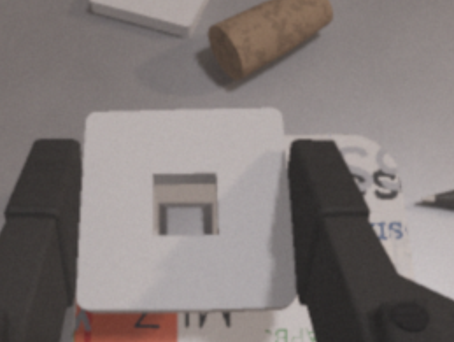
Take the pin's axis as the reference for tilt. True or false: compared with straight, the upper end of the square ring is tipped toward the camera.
True

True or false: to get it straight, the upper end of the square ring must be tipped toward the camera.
False

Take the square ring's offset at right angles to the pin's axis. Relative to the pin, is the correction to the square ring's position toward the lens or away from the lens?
Toward the lens
